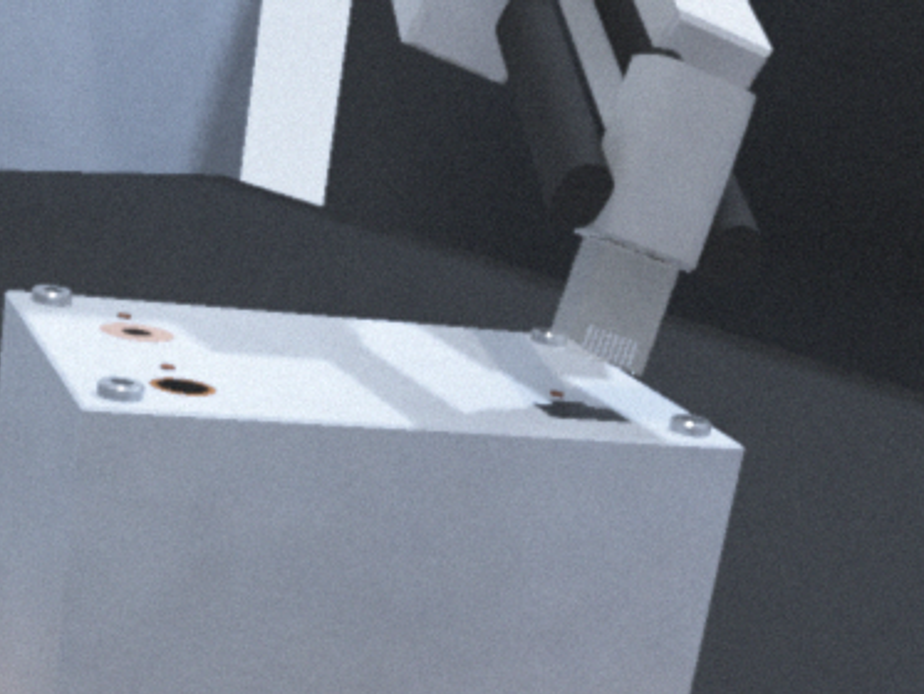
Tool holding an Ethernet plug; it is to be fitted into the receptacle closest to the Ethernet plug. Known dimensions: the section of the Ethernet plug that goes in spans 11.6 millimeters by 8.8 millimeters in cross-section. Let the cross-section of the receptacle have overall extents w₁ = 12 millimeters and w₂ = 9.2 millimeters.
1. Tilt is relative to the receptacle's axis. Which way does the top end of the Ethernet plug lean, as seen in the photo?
Right
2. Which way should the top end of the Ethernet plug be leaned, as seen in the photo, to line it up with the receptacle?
Left
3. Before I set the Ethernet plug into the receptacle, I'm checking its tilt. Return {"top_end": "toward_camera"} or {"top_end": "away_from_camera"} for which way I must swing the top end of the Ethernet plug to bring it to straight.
{"top_end": "toward_camera"}
